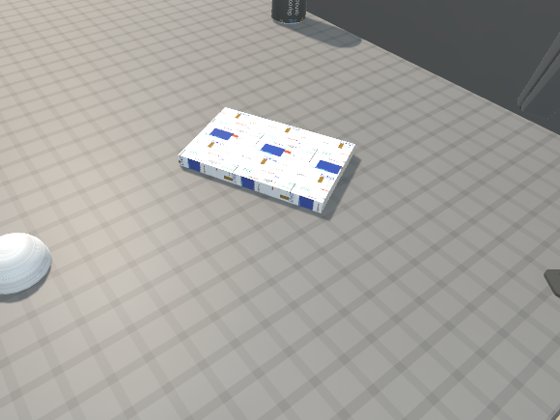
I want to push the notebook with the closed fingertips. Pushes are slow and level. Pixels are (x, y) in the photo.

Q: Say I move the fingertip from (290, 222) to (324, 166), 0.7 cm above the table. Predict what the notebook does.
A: It slides, and turns counterclockwise by about 30° (seen from above).
